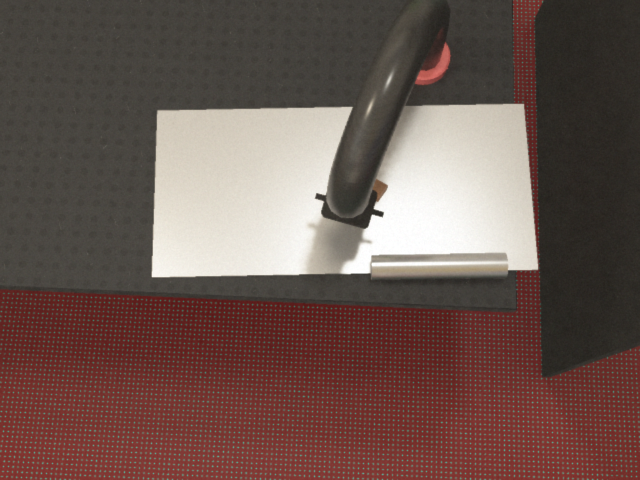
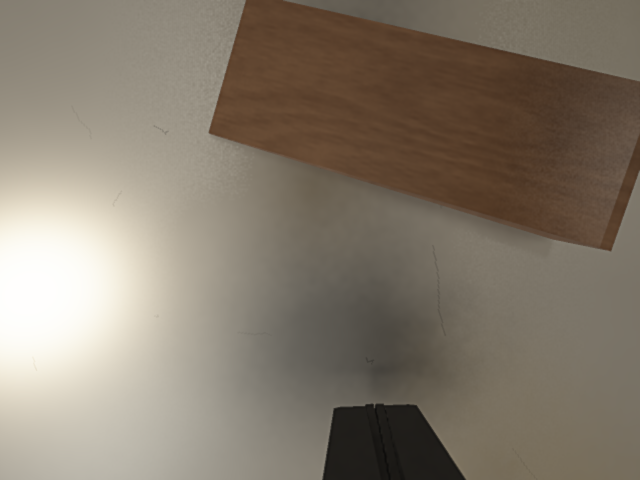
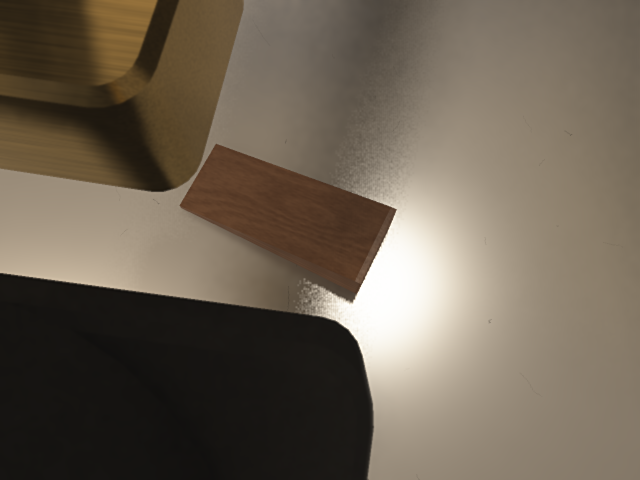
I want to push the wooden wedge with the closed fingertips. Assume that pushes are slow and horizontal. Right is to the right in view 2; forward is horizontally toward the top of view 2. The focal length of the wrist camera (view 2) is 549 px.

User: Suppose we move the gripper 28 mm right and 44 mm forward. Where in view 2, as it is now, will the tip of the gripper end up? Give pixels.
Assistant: (535, 172)

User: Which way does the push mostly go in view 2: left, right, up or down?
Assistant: up

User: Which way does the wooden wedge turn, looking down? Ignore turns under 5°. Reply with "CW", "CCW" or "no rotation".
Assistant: CCW
